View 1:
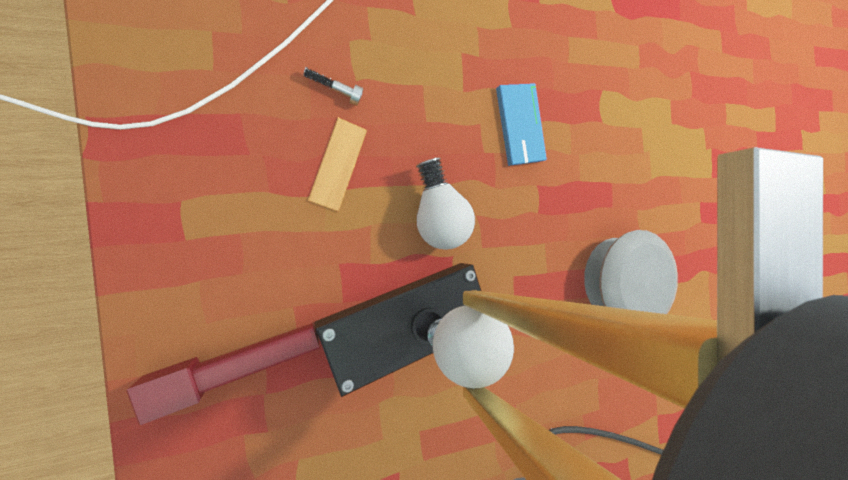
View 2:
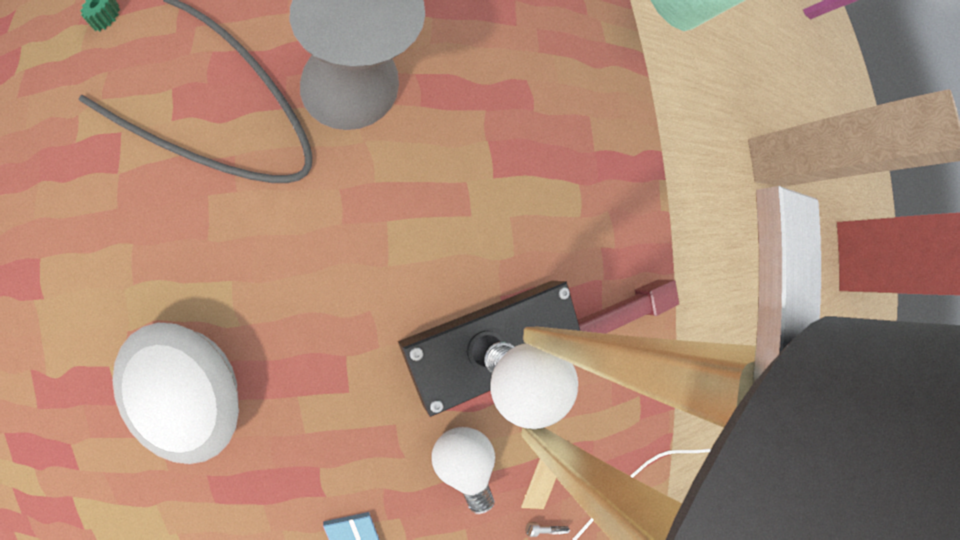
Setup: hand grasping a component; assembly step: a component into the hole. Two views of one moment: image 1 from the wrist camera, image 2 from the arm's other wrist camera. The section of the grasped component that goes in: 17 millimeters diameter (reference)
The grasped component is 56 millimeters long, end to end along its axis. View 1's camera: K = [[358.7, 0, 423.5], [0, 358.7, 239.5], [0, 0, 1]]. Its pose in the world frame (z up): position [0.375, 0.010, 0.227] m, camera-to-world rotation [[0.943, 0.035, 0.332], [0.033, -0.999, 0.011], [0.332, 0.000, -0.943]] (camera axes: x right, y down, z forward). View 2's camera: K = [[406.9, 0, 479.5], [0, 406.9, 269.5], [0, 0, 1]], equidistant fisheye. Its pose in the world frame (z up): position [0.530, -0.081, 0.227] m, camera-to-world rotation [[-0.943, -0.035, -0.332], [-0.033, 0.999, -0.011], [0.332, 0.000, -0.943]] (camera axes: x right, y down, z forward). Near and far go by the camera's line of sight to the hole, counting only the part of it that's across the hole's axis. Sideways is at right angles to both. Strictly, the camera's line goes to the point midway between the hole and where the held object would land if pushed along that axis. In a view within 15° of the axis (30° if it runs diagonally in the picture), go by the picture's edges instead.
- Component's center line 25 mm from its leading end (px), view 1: (460, 340)

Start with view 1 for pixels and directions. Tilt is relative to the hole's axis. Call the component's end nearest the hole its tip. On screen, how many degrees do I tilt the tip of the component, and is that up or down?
7°, up

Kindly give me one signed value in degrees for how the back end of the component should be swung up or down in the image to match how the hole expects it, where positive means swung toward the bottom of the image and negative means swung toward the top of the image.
+7°
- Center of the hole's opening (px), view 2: (487, 351)
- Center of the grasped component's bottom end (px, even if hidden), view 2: (500, 357)
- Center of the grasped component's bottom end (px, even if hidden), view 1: (441, 334)
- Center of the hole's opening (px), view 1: (429, 326)
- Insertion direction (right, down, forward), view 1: [-0.33, 0.00, 0.94]
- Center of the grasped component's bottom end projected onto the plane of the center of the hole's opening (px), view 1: (429, 326)
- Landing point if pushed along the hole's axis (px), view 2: (487, 350)
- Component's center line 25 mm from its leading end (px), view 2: (521, 374)
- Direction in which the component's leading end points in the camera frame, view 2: [-0.33, -0.11, 0.94]
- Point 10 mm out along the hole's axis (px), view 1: (435, 330)

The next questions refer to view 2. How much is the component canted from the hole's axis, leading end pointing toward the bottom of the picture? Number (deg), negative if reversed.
-6

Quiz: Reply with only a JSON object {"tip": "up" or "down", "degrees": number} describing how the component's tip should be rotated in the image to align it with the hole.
{"tip": "down", "degrees": 6}
